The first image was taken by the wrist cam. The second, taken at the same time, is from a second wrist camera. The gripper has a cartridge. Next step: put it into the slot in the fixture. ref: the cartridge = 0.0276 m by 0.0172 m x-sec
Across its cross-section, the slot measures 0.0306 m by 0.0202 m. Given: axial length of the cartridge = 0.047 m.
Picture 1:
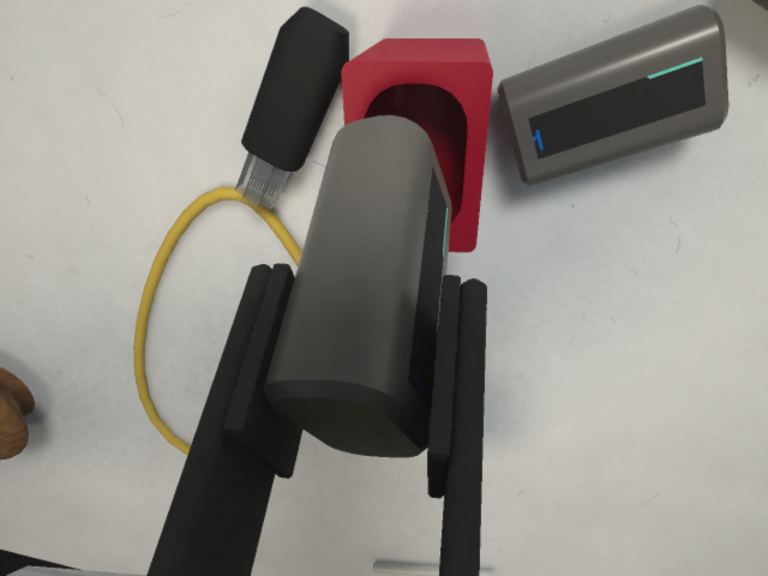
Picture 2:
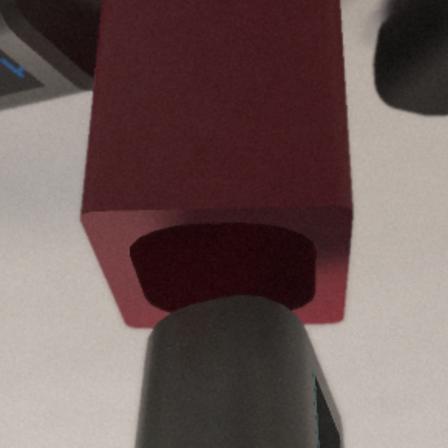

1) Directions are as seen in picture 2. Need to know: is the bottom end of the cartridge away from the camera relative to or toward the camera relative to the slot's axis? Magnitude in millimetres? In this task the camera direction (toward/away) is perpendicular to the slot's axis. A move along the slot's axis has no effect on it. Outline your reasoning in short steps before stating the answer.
Picture 2: tip at x=247, y=380, slot at x=226, y=275
Picture 1: tip at x=396, y=174, slot at x=414, y=165
Let g be the gap along the axis, d the offset away from picture 2's camera, and s the offset to the right in picture 2
s ≈ 2.3 mm
In picture 2 it looks 10.7 mm out along the axis: 0.94 g + 0.33 d = 10.7
In picture 1 it looks 2.4 mm out along the axis: 0.32 g - 0.93 d + 0.2 s = 2.4
Solving: g = 10.8 mm, d = 1.6 mm
Final answer: Away, 1.6 mm
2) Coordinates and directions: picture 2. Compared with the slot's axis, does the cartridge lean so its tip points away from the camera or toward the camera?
Away
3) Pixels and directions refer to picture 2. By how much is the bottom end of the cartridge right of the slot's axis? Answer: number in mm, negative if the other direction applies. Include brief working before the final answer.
Tip at x=247, y=380, slot at x=226, y=275
Gap along the axis ≈ 10.8 mm
Pushed straight in, it lands at x=247, y=279
Its miss has a component of 20.7 px right
Scale that way ≈ 8.81 px/mm
Offset = 20.7 / 8.81 = 2.3 mm
Final answer: 2.3
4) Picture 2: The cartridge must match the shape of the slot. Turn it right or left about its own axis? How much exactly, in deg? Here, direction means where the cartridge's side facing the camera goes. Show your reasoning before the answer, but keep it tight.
Across its tip, its midline runs from x=184, y=394 to x=310, y=366
Matched to the slot, that would run from x=181, y=382 to x=312, y=378
So it's rolled about 15° left
Final answer: Right, 15°
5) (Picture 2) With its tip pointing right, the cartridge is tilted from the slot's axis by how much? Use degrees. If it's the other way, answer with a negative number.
1
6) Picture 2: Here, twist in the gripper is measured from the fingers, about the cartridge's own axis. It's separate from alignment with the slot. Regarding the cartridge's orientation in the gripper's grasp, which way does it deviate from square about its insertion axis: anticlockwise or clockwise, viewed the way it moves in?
Anticlockwise
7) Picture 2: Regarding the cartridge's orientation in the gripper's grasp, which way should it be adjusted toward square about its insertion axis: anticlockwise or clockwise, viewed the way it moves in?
Clockwise
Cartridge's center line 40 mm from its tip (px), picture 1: x=360, y=384
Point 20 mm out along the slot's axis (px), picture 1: x=402, y=203
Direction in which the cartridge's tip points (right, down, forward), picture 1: [0.14, -0.84, 0.53]
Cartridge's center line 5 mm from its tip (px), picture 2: x=246, y=421
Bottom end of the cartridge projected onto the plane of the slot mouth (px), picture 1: x=402, y=156
